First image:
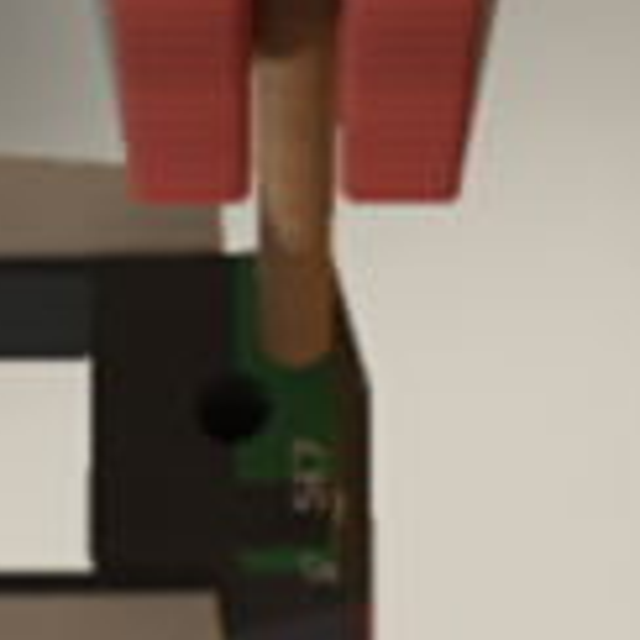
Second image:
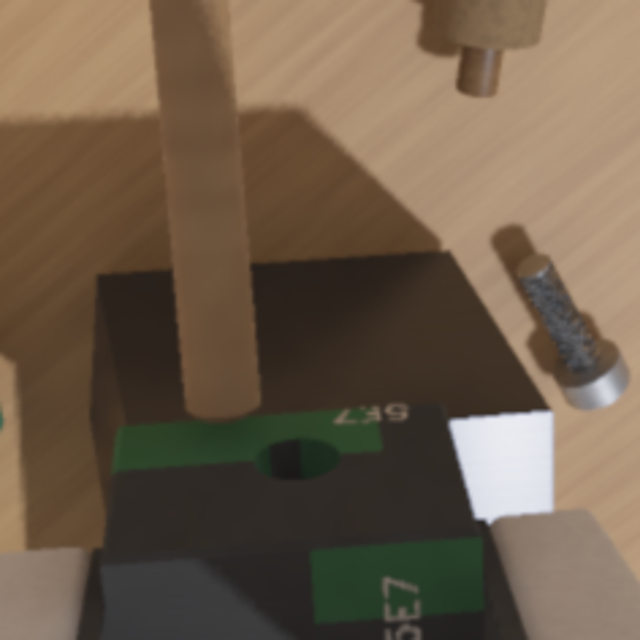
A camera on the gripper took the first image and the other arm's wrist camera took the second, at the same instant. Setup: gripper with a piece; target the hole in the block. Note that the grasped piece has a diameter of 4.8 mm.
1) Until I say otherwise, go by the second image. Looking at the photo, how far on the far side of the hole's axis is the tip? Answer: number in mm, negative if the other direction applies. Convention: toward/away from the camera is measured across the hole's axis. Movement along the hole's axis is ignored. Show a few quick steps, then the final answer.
The second image: tip at (223, 413), hole at (297, 459)
The first image: tip at (295, 336), hole at (232, 408)
Let g be the gap along the axis, d the offset away from the second image's camera, and s the offset to the right in the second image
s ≈ -4.4 mm
In the second image it looks 3.3 mm out along the axis: 0.88 g + 0.48 d + 0.01 s = 3.3
In the first image it looks 5.7 mm across the axis (right is positive): 0.94 d - 0.35 s = 5.7
Solving: g = 1.4 mm, d = 4.4 mm
Final answer: 4.4
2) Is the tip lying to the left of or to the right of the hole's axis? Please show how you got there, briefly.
Tip at (223, 413), hole at (297, 459)
Gap along the axis ≈ 1.3 mm
Pushed straight in, it lands at (225, 431)
Its miss has a component of 69.5 px to the left
Scale that way ≈ 15.8 px/mm
Offset = 69.5 / 15.8 = 4.4 mm
Final answer: Left
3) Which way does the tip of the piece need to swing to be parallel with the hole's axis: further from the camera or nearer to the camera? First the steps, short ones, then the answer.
If it were straight, the piece would be seen about 63° from end-on
It's seen about 70° from end-on
Its back end leans 70 - 63 = 7° further from the camera, so its tip points nearer to the camera
Final answer: Further
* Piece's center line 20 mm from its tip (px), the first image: (295, 214)
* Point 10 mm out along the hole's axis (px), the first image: (210, 353)
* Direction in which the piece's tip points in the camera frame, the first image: [0.02, 0.29, 0.96]
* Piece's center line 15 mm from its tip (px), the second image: (204, 185)
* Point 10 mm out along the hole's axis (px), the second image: (287, 311)
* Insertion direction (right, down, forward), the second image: [0.07, 0.92, 0.38]
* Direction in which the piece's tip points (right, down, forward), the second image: [0.07, 0.96, 0.26]
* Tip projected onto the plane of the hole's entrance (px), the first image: (297, 343)
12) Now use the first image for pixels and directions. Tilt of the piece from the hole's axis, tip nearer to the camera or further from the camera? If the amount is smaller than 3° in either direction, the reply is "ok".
ok
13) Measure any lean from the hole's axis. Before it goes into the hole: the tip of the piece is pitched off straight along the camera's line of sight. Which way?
Away from the lens
